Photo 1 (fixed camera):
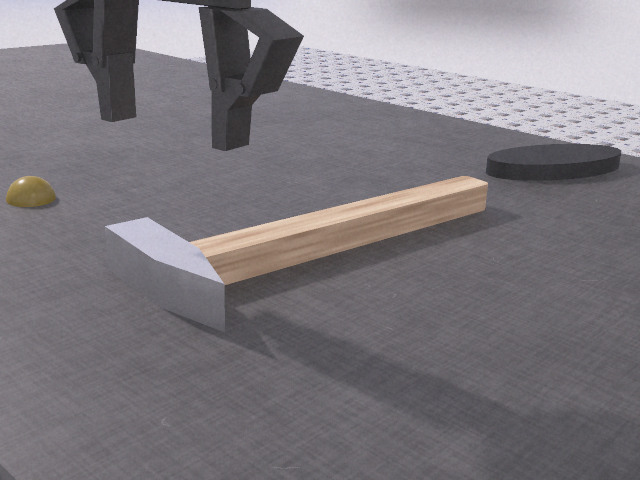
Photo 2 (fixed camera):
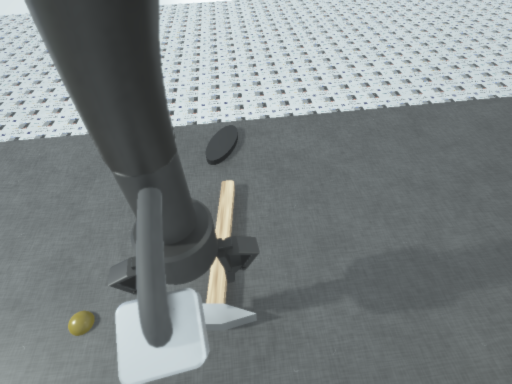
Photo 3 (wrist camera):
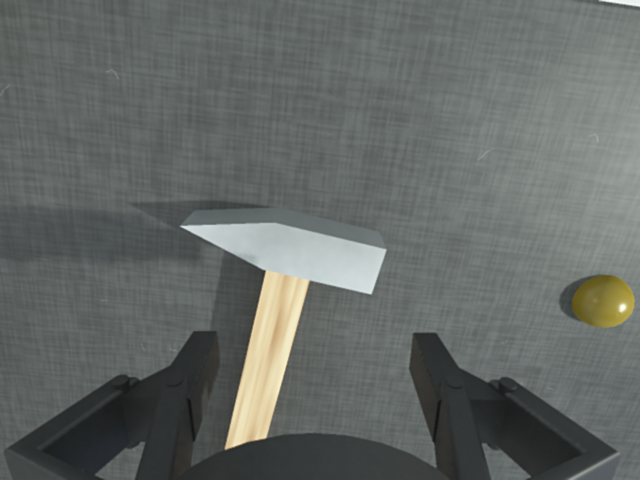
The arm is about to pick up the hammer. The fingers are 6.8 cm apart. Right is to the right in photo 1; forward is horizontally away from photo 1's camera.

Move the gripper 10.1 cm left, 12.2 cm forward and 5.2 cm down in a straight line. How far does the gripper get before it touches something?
All the way
